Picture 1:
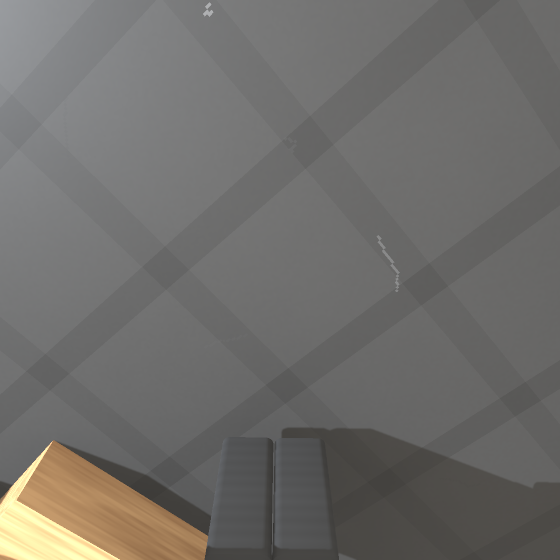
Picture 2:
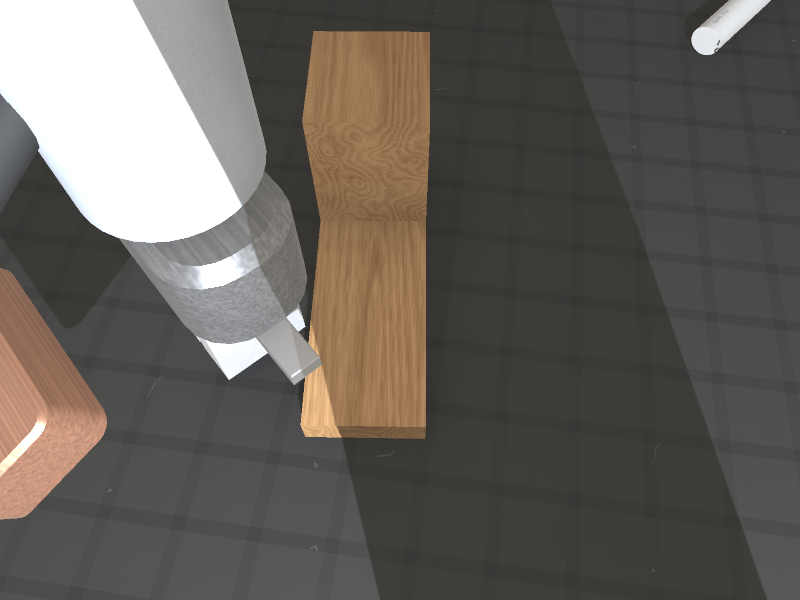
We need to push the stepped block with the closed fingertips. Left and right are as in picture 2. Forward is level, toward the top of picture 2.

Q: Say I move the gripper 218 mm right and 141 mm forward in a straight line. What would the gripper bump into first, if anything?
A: The stepped block
